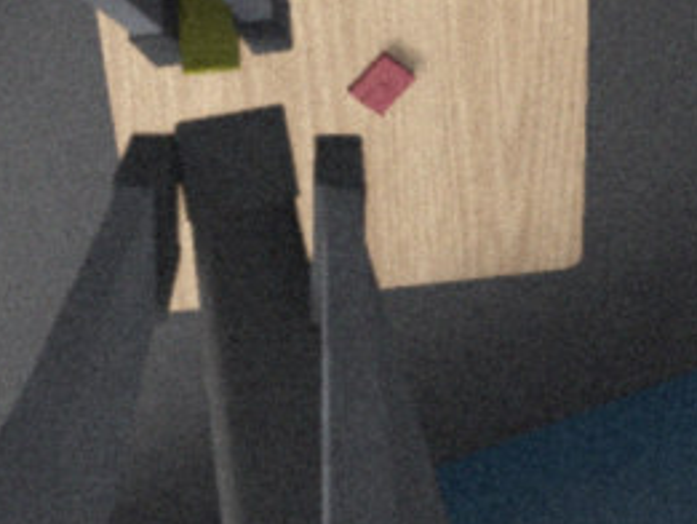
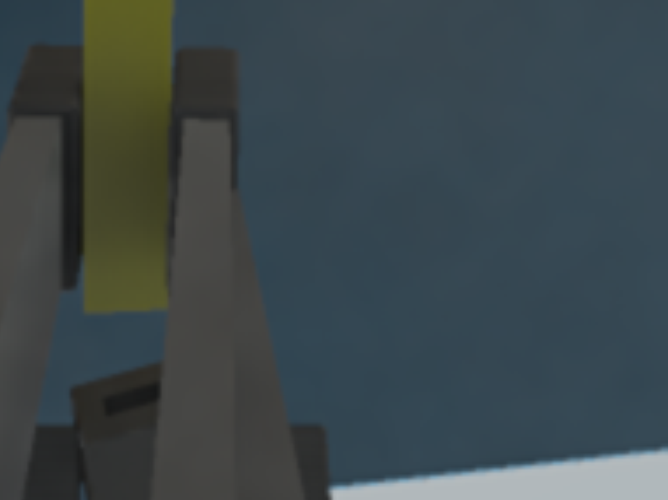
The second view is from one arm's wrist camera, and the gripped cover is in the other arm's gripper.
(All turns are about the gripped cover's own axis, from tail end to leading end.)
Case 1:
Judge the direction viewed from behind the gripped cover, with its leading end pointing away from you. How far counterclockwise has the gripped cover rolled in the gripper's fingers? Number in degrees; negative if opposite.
-9
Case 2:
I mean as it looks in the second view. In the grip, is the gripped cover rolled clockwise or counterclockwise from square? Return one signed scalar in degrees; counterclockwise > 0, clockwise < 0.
9
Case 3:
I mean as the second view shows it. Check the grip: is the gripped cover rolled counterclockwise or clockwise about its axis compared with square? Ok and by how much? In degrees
9 degrees counterclockwise
